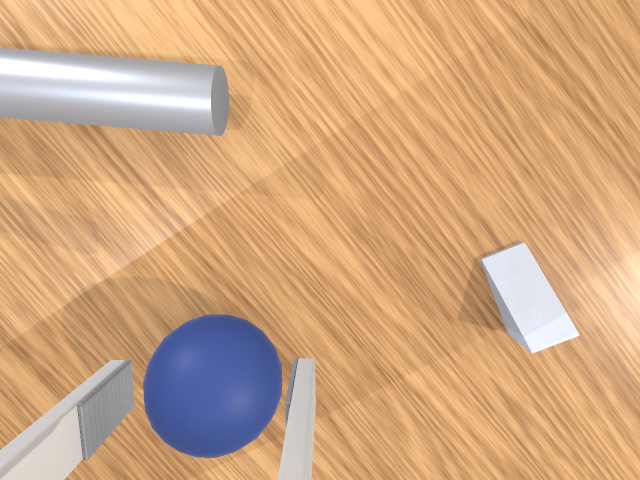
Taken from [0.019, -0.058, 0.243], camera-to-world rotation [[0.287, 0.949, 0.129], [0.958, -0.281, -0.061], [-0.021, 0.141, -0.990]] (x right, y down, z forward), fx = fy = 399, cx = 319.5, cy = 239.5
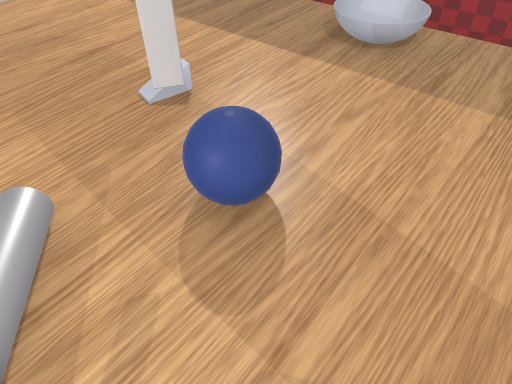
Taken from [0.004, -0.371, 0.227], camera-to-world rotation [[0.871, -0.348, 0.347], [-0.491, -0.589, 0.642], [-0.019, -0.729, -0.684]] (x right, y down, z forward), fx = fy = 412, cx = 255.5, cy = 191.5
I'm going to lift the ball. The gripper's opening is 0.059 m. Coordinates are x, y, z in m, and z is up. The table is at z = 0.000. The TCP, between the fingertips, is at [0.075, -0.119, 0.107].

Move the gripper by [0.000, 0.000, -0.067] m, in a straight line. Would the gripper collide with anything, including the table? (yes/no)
yes

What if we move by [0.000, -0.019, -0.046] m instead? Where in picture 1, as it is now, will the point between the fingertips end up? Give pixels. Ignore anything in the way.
[203, 344]

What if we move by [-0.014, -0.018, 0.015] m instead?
[134, 381]
